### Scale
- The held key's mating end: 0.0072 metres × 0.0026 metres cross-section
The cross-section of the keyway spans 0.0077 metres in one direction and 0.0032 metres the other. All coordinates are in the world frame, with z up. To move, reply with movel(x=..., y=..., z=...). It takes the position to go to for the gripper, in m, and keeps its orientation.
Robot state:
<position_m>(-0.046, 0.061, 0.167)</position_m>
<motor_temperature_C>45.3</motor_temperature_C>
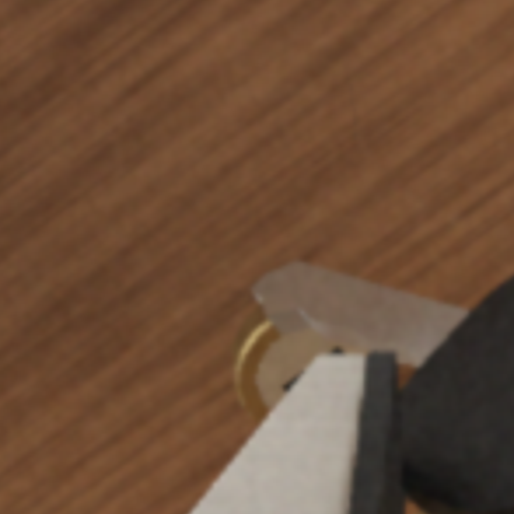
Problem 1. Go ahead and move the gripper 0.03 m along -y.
movel(x=-0.046, y=0.031, z=0.167)

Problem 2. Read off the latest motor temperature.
45.3 C
